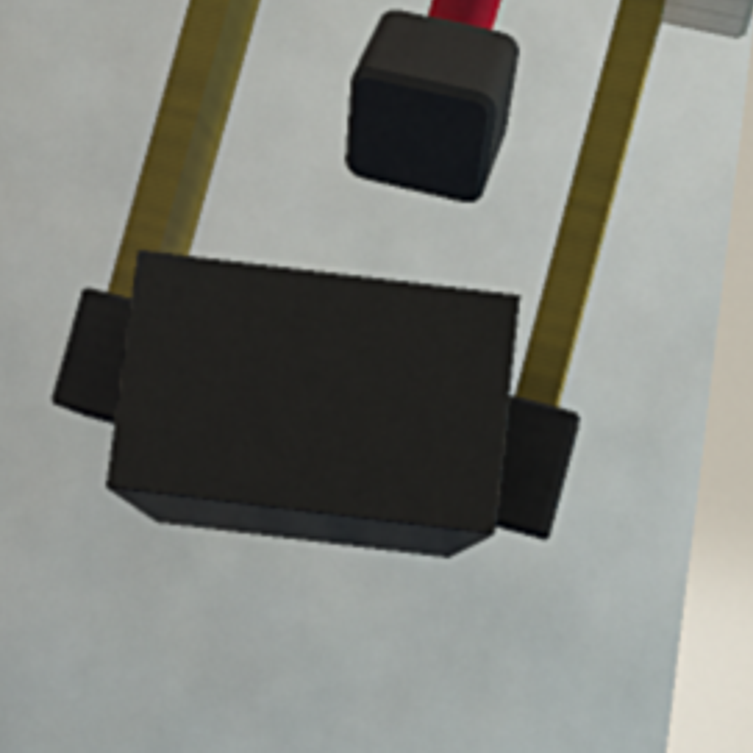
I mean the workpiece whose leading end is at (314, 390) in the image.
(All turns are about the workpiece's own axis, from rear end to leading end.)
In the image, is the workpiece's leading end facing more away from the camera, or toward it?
toward
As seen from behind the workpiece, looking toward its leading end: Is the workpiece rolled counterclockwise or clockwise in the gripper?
clockwise
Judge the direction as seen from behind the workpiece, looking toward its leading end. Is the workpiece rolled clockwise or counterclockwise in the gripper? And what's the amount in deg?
9 deg clockwise
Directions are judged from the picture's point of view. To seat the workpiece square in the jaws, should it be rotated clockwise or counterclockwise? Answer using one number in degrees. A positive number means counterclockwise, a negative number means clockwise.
-9
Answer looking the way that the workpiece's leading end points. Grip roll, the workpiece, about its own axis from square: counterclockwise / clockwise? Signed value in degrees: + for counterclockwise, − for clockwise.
-9
